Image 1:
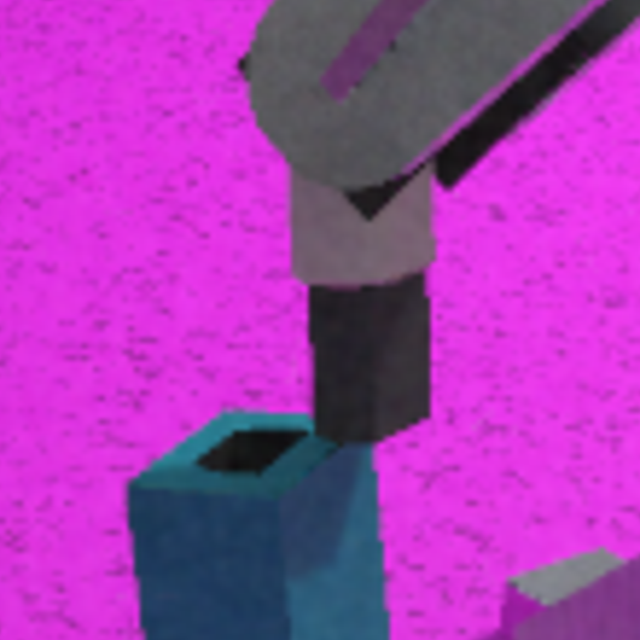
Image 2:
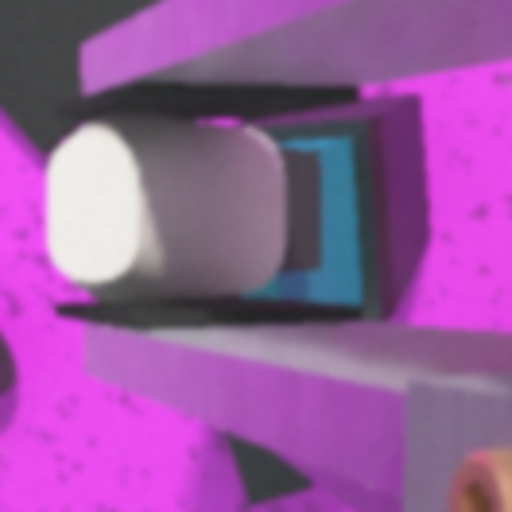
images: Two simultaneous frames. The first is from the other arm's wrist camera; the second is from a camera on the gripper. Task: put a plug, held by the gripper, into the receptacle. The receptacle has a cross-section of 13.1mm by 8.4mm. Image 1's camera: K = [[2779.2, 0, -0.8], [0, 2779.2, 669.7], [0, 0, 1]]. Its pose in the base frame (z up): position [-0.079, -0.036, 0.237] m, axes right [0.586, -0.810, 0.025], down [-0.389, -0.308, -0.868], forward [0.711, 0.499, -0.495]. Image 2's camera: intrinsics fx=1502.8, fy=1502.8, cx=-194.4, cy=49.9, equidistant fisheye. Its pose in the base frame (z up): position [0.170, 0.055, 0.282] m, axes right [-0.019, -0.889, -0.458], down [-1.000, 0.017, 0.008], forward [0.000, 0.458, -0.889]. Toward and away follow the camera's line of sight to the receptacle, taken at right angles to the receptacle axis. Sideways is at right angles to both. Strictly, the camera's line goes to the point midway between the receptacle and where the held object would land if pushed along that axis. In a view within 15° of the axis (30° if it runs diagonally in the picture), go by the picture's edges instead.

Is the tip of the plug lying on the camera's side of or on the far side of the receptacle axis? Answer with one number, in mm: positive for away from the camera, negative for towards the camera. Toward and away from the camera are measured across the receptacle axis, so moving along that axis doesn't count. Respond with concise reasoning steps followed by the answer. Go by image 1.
Image 1: tip at [368, 429], receptacle at [249, 449]
Image 2: tip at [288, 211], receptacle at [203, 262]
Let g be the gap along the axis, d the offset away from image 1's camera, and s the offset to the right in image 1
s ≈ 12.1 mm
In image 1 it looks 0.7 mm out along the axis: 0.94 g + 0.34 d - 0.01 s = 0.7
In image 2 it looks -1.8 mm across the axis (down is positive): -0.99 d - 0.17 s = -1.8
Solving: g = 1.0 mm, d = -0.3 mm
Final answer: -0.3

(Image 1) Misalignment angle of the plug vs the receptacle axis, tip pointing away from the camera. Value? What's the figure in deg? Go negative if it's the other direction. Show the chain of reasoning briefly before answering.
Tip at [368, 429]
20 mm back along its center line: [362, 231]
If it were straight, that would be at [352, 237]
The difference has a component of 6.5 px away from the camera
At about 2.84 px/mm, that's 6.5 / 2.84 = 2.3 mm
Its rear end leans asin(2.3 / 20) = 7° that way, so its tip points towards the camera
Final answer: -7

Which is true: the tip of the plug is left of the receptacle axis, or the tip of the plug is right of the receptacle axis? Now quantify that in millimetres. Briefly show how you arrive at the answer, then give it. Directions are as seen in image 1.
Tip at [368, 429], receptacle at [249, 449]
Gap along the axis ≈ 0.9 mm
Pushed straight in, it lands at [369, 438]
Its miss has a component of 120.6 px right
Scale that way ≈ 9.93 px/mm
Offset = 120.6 / 9.93 = 12.1 mm
Final answer: Right, 12.1 mm
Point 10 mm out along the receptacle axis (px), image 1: [240, 356]
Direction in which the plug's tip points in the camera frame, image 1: [0.07, 0.95, 0.31]
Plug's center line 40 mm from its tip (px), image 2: [125, 208]
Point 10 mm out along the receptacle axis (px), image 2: [167, 276]
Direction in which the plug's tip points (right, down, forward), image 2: [0.62, 0.10, 0.78]
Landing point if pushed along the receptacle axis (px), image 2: [290, 210]
